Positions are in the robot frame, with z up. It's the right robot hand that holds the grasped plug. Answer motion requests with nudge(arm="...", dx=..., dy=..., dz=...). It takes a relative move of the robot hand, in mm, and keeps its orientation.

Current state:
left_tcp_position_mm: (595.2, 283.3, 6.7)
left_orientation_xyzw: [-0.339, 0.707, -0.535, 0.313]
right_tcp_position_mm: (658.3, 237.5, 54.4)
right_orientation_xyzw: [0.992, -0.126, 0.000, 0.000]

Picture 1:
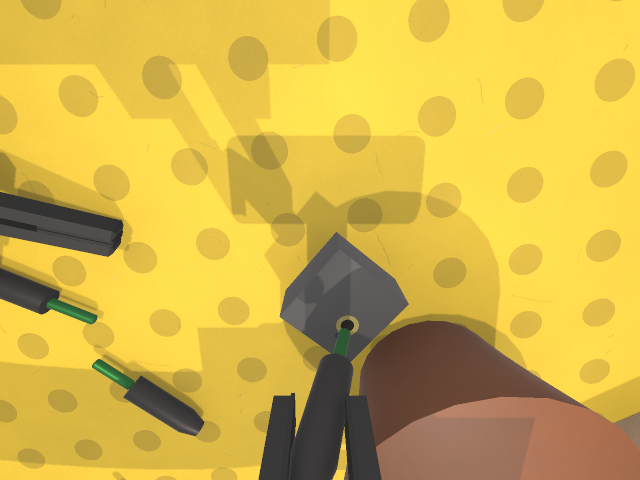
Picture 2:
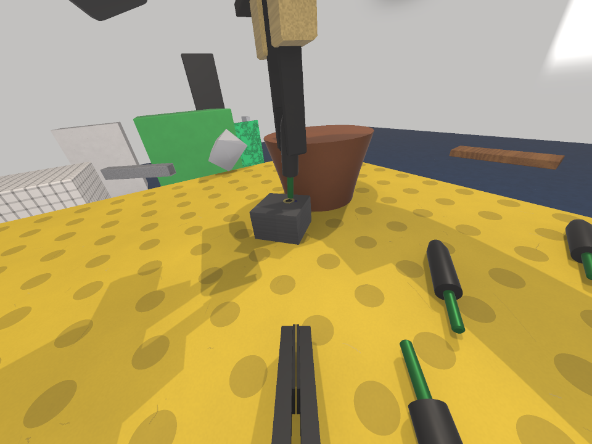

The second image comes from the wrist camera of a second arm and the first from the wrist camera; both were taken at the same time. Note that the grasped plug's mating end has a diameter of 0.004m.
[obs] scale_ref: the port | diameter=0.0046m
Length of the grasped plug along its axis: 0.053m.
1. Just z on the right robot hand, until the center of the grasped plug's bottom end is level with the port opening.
nudge(arm="right", dx=0.0, dy=0.0, dz=-2.5)

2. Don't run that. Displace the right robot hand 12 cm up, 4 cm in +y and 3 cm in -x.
nudge(arm="right", dx=-30.0, dy=40.0, dz=120.0)

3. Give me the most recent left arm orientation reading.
[-0.339, 0.707, -0.535, 0.313]
